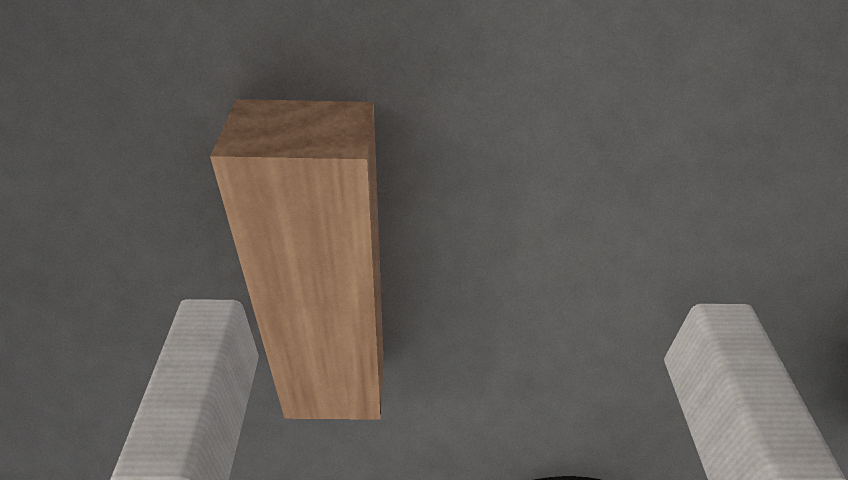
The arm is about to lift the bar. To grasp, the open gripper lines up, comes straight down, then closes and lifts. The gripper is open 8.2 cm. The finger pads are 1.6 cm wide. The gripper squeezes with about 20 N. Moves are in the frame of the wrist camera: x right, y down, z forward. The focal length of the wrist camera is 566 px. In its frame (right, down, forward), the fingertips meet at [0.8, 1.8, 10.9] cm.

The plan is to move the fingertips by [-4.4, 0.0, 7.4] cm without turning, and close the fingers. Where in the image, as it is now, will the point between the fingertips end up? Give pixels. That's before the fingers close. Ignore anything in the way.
[312, 293]

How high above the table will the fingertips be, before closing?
1.9 cm

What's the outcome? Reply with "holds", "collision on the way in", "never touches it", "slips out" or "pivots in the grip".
holds

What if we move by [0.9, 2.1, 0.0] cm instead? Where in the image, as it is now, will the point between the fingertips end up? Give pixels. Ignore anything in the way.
[513, 439]

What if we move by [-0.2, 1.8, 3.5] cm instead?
[449, 378]

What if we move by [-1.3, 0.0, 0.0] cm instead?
[399, 331]
